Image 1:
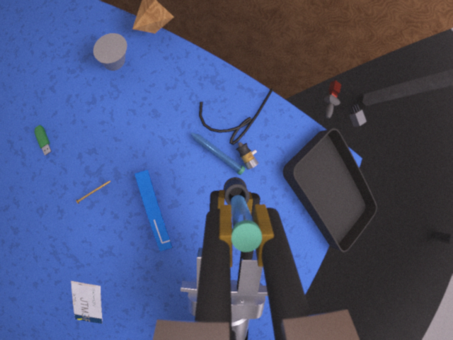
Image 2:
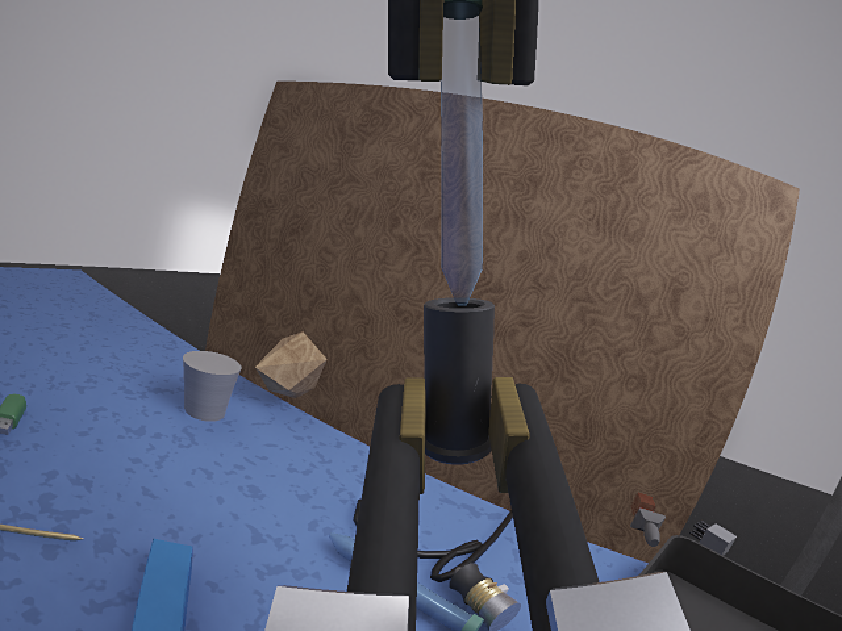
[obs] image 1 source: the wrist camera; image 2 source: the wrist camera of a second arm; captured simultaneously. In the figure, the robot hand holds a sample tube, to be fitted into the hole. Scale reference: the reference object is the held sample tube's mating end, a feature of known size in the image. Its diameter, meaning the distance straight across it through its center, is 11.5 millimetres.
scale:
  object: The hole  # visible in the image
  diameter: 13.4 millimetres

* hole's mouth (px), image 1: [237, 196]
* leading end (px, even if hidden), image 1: [237, 199]
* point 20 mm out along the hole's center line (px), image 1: [238, 201]
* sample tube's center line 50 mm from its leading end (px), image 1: [241, 214]
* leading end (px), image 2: [461, 304]
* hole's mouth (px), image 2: [459, 303]
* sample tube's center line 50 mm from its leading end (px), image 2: [461, 128]
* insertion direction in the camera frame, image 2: [0.00, 0.98, 0.21]
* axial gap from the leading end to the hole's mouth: 0 mm
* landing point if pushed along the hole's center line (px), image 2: [461, 305]
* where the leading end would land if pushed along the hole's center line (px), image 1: [237, 199]
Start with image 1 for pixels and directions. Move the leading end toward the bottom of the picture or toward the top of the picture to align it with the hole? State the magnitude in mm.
up, 3 mm
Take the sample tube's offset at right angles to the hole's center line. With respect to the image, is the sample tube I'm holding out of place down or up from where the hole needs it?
down
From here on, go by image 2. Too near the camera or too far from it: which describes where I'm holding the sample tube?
Too near the camera.
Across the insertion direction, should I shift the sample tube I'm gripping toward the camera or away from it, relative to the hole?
I should shift it away from the camera.
